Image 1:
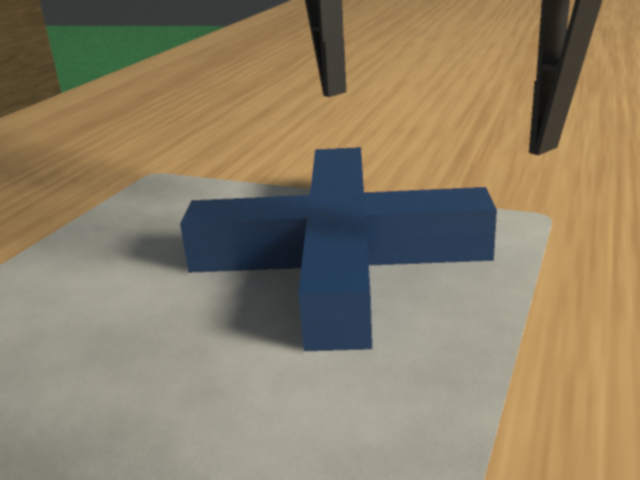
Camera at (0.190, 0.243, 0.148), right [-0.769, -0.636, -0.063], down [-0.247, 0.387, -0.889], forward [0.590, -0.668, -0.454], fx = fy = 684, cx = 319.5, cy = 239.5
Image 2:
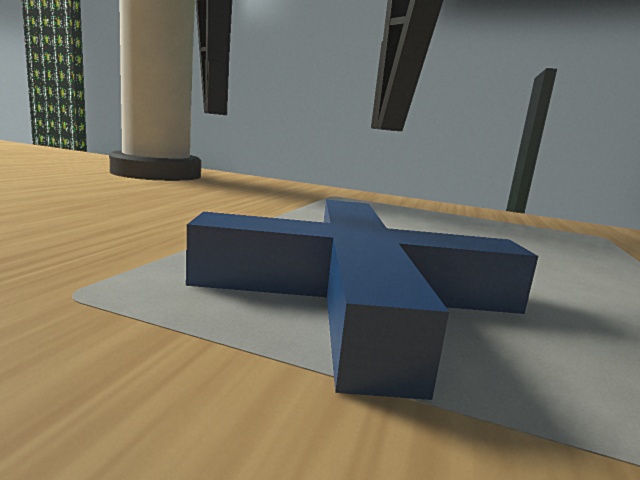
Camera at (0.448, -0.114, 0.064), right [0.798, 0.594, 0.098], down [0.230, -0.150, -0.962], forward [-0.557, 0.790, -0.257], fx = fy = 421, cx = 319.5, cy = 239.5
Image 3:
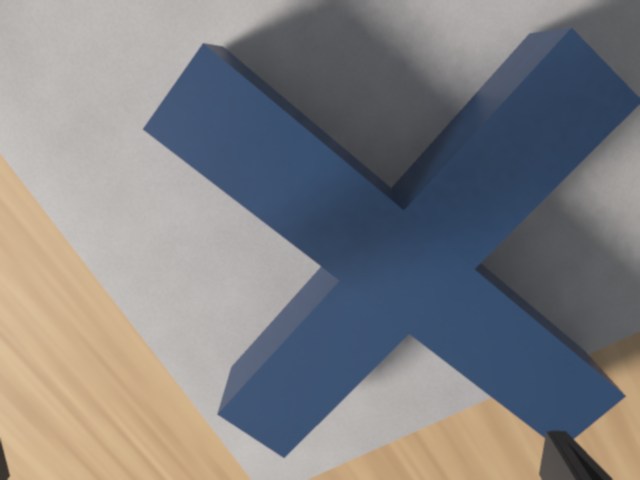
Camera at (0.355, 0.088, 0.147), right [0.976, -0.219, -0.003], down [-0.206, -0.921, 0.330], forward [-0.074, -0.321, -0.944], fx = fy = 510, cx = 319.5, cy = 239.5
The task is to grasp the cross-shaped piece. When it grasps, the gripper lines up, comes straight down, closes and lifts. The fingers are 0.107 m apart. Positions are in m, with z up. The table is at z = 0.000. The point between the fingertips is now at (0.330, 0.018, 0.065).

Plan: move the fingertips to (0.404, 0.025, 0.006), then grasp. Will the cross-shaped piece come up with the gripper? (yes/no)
no
